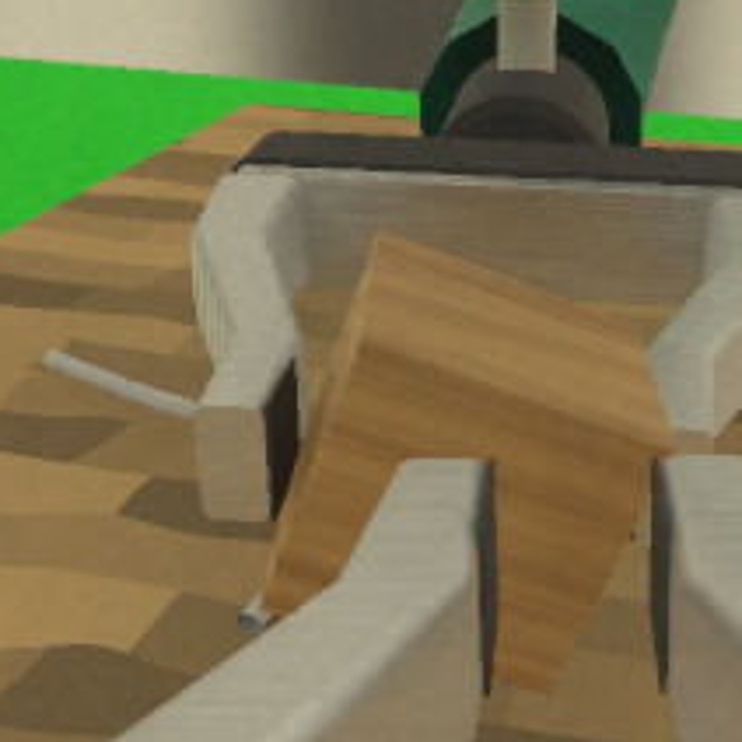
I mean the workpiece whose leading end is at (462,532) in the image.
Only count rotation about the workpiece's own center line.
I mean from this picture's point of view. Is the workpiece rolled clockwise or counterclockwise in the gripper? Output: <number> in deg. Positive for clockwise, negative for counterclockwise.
+21
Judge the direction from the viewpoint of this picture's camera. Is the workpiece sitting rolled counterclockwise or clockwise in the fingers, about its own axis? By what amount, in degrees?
21 deg clockwise
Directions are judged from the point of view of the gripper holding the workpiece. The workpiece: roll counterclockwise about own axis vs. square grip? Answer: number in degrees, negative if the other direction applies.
+21
